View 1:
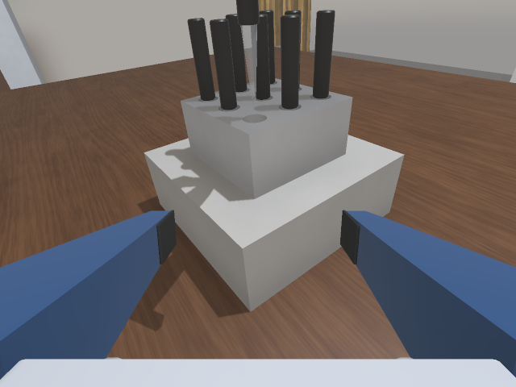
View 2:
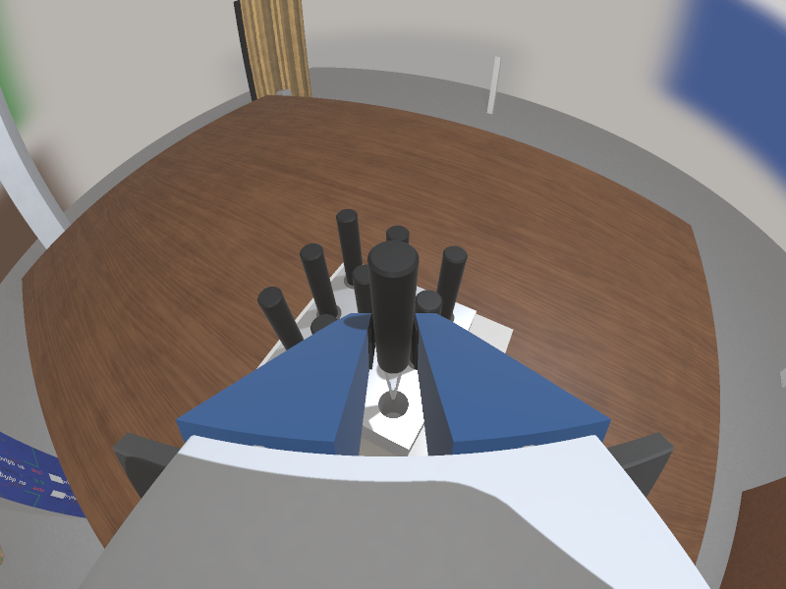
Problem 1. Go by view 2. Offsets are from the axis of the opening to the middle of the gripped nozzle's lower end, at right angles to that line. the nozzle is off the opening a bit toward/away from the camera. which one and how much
away, 1.2 mm
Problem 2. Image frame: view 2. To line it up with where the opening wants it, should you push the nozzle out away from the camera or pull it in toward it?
Pull in
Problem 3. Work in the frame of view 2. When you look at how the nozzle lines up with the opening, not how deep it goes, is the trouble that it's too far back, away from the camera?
Yes
